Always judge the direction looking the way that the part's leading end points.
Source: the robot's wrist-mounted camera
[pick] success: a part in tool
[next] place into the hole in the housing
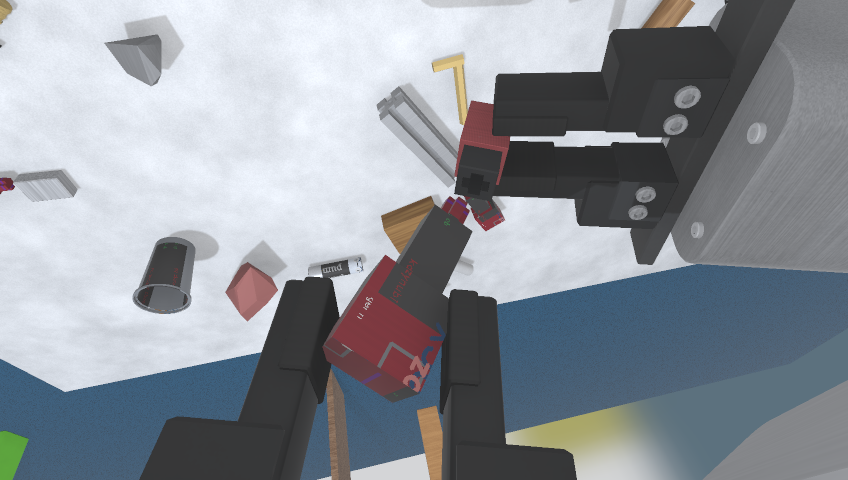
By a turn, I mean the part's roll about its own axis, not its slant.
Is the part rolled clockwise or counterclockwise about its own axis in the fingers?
clockwise

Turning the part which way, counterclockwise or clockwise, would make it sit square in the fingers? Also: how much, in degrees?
counterclockwise, 23°
